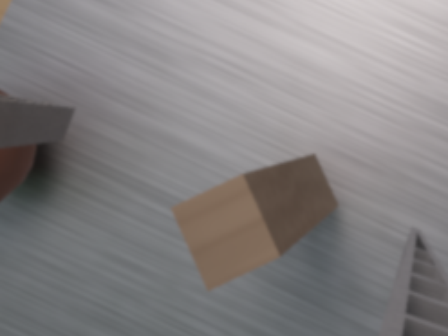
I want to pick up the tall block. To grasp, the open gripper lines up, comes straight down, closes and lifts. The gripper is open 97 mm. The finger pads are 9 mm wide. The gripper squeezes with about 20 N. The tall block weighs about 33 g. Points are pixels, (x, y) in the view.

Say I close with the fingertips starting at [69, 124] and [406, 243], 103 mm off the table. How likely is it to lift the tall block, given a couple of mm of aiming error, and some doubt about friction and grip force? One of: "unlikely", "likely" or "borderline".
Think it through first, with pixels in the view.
Way in: clear.
Between the pads: nothing. They close 6 mm short of it.
Answer: unlikely
